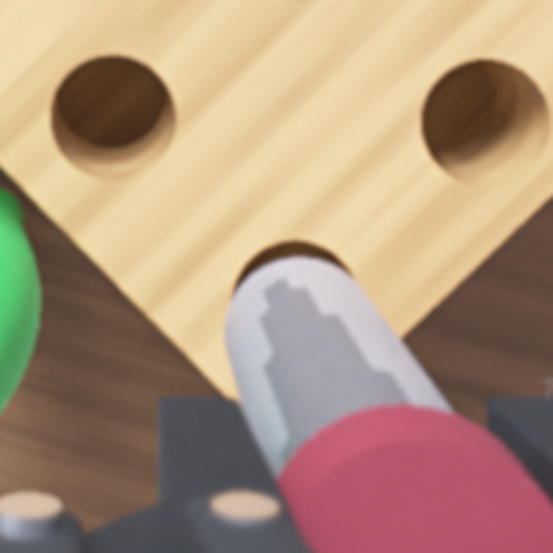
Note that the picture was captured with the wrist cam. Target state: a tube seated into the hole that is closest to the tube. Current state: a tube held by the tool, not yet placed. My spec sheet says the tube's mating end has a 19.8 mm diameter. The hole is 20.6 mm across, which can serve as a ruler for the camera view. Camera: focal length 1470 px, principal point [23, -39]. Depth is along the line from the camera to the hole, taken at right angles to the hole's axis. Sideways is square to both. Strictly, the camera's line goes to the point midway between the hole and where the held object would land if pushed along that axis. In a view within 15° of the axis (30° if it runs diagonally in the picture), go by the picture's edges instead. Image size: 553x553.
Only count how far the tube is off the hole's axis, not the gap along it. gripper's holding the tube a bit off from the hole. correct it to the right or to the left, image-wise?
to the right
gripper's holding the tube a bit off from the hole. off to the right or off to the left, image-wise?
to the left
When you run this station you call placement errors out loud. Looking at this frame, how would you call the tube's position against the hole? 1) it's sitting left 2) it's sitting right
1
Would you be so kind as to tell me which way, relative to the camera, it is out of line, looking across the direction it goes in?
Toward the camera
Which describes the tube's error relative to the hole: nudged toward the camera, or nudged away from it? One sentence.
It's nudged toward the camera.
